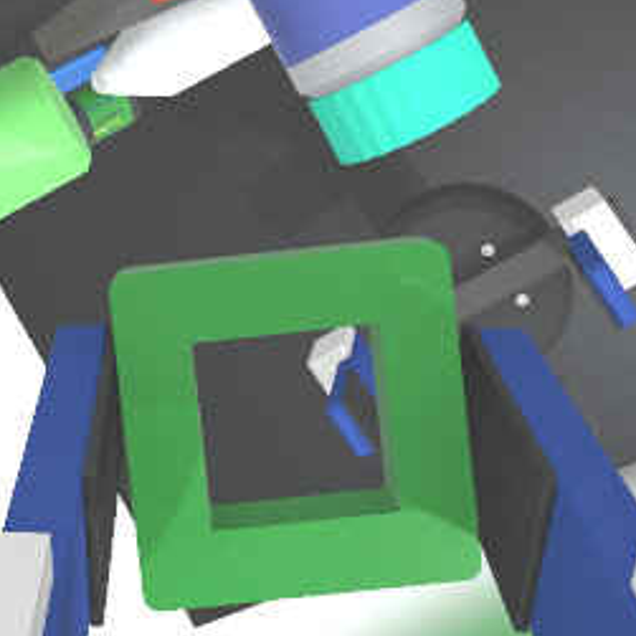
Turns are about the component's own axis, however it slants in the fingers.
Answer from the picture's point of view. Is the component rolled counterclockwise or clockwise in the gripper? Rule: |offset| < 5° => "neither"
Counterclockwise

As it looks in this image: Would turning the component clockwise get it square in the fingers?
Yes

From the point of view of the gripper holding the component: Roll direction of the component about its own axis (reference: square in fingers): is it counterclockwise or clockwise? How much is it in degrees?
Counterclockwise, 6.6°

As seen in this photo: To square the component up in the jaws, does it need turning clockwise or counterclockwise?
Clockwise
